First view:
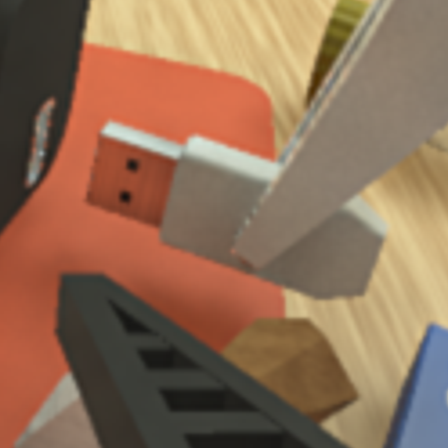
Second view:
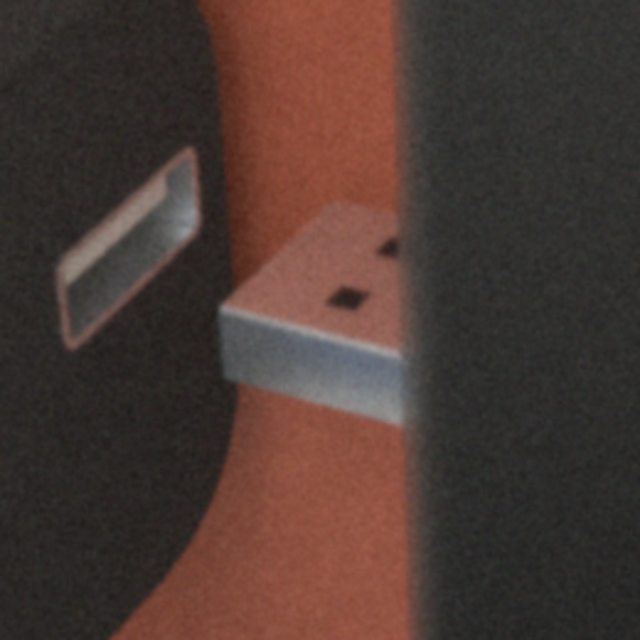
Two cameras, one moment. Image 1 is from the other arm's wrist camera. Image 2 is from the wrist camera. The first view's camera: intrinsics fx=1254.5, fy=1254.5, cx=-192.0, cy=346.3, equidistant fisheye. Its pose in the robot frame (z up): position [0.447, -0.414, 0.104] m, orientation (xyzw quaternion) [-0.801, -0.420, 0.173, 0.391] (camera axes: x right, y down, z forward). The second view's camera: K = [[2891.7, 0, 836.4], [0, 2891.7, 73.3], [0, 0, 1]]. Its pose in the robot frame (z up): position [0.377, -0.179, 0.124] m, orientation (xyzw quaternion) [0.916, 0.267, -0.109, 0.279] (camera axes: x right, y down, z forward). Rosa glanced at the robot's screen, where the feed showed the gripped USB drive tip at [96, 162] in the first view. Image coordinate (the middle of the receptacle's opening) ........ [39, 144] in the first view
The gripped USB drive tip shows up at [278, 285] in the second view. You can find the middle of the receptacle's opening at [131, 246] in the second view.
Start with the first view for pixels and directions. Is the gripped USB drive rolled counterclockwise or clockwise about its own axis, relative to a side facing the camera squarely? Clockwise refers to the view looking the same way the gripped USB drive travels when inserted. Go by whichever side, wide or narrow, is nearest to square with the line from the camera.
counterclockwise
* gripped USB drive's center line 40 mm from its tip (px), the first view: [358, 254]
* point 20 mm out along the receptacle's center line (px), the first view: [167, 187]
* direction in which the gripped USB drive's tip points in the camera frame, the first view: [-0.87, -0.34, 0.35]
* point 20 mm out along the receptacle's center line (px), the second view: [466, 332]
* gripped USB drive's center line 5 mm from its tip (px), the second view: [362, 307]
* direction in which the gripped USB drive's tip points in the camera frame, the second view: [-0.94, -0.21, 0.28]
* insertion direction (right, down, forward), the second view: [-0.94, -0.21, 0.28]
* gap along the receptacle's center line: 9.0 mm
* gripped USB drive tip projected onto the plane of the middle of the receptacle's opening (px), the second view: [129, 247]
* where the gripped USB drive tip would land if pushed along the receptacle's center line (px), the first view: [39, 143]
